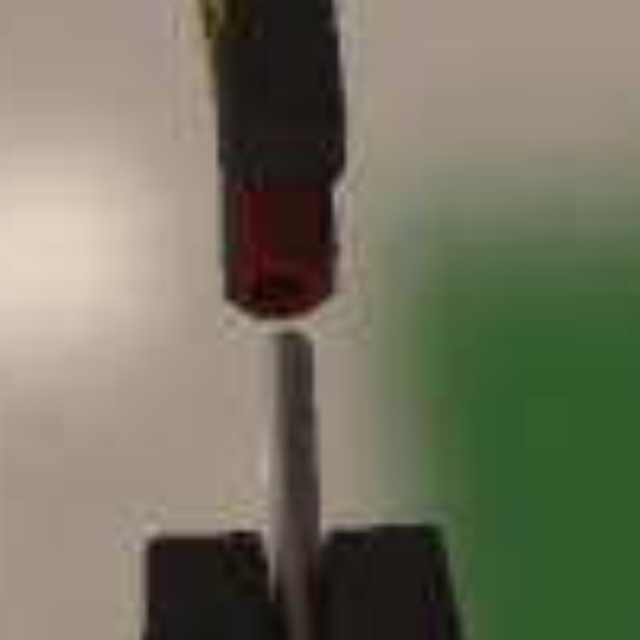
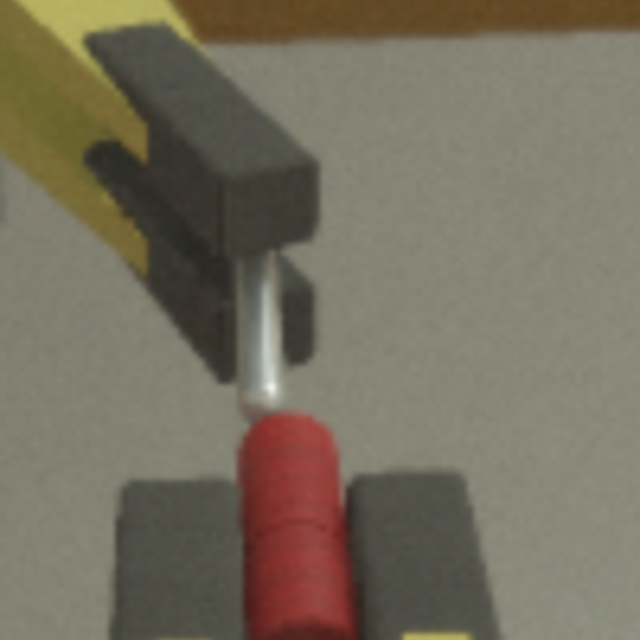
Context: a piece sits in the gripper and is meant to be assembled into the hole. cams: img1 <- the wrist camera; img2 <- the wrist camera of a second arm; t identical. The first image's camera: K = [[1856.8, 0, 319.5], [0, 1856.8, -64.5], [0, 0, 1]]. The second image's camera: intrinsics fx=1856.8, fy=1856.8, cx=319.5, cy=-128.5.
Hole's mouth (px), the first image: (280, 292)
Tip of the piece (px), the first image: (287, 334)
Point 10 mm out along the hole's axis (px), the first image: (286, 388)
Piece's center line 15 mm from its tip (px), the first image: (293, 490)
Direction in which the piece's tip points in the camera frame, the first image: [-0.04, -0.66, 0.75]
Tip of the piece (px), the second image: (263, 417)
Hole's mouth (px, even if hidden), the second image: (287, 456)
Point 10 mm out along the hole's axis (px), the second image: (281, 385)
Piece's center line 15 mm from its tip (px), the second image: (258, 318)
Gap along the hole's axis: 5.8 mm
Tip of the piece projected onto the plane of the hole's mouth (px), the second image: (265, 460)
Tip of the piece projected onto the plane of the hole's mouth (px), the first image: (284, 280)
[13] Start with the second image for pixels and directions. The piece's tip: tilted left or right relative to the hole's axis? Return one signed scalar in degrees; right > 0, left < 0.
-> 0
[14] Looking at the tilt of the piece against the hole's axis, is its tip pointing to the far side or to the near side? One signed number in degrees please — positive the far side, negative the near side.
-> 1
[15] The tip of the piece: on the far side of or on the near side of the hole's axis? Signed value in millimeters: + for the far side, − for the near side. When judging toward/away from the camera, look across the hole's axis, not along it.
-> 0.2
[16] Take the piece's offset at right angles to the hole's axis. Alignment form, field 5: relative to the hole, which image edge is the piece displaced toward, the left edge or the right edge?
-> Left edge
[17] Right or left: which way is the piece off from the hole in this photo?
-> It's off to the left.
